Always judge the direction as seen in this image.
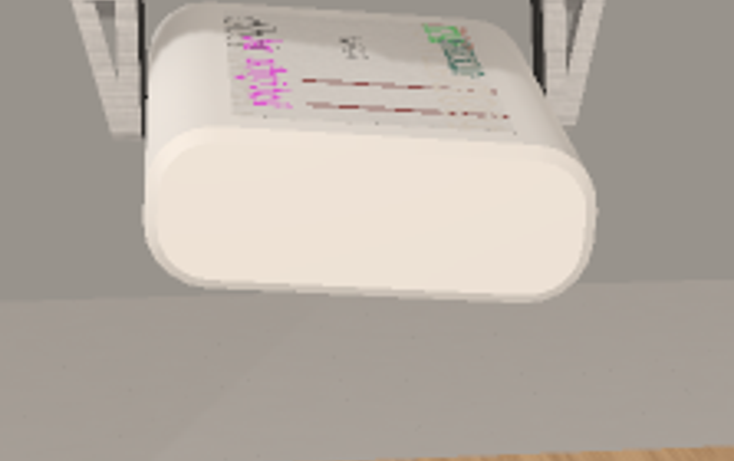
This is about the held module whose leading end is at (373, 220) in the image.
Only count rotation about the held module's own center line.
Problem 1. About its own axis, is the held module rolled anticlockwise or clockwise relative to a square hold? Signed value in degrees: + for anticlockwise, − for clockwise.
-5
